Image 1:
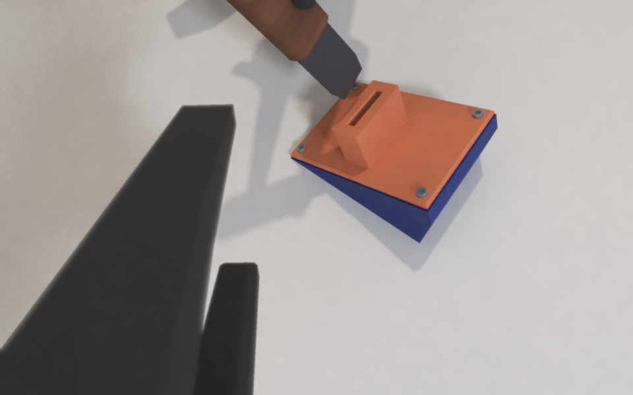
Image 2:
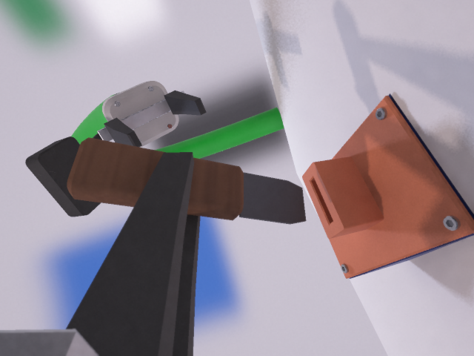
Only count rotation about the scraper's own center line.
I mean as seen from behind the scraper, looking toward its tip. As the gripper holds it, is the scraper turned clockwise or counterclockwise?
clockwise

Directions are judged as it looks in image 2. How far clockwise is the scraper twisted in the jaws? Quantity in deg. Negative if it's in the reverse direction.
23
